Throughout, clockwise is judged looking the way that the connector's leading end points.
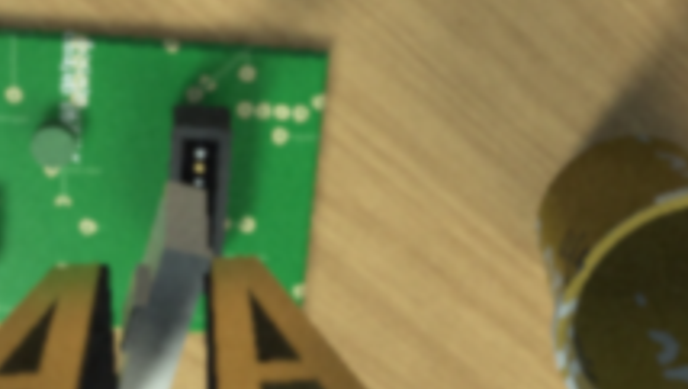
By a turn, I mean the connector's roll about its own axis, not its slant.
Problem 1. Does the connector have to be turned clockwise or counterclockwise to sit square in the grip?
Counterclockwise
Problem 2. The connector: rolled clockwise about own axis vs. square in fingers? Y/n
Yes
